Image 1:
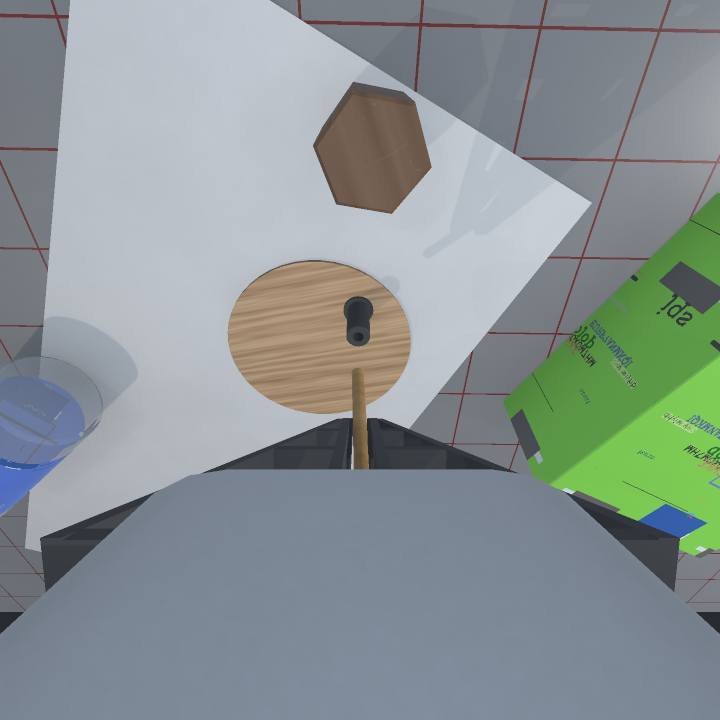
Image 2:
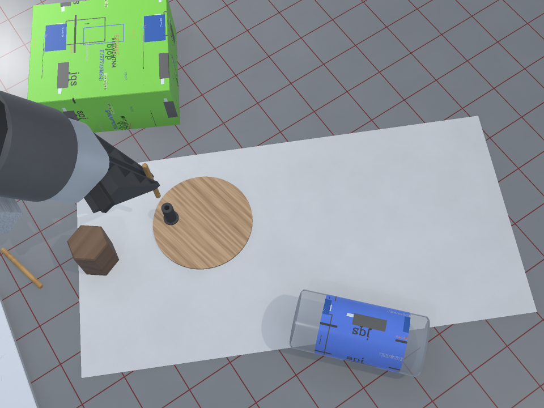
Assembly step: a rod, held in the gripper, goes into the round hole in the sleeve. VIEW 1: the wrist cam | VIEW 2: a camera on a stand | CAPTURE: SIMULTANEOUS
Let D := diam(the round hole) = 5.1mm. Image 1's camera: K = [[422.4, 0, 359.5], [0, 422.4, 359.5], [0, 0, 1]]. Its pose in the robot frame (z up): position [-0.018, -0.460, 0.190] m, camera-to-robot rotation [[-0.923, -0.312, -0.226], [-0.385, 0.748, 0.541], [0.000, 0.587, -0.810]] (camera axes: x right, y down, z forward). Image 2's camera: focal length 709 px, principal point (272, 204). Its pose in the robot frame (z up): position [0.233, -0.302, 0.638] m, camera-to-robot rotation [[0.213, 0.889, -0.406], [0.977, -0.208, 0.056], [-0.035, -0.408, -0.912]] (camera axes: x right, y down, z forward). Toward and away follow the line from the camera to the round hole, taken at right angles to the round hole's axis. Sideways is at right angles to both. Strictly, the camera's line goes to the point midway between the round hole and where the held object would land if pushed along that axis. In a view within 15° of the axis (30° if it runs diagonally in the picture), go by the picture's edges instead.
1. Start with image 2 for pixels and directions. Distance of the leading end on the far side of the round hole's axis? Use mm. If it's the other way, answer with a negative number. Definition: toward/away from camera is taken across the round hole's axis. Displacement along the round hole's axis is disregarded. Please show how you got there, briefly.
Image 2: leading end at (158, 196), round hole at (166, 207)
Image 1: leading end at (357, 371), round hole at (358, 336)
Let g be the gap along the axis, d the offset away from image 2's camera, and s the offset to the right in image 2
s ≈ -3.0 mm
In image 2 it looks 12.5 mm out along the axis: 0.44 g + 0.9 d = 12.5
In image 1 it looks -0.1 mm across the axis (right is positive): 0.98 d - 0.18 s = -0.1
Solving: g = 29.7 mm, d = -0.7 mm
Answer: -0.7
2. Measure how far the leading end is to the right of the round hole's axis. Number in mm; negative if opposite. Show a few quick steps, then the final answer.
Leading end at (158, 196), round hole at (166, 207)
Gap along the axis ≈ 30.1 mm
Pushed straight in, it lands at (164, 209)
Its miss has a component of 3.2 px left
Scale that way ≈ 1.07 px/mm
Offset = 3.2 / 1.07 = 3.0 mm
Answer: -3.0
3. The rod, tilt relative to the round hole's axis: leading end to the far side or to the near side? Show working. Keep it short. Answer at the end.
If it were straight, the rod would be seen about 27° from end-on
It's seen about 29° from end-on
Its back end leans 29 - 27 = 2° to the far side, so its leading end points to the near side
Answer: near side
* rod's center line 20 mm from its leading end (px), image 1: (359, 405)
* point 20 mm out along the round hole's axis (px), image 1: (358, 362)
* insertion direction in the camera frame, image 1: [0.00, -0.59, 0.81]
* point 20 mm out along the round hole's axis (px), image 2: (163, 198)
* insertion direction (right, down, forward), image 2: [0.03, 0.41, 0.91]
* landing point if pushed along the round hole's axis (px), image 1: (357, 331)
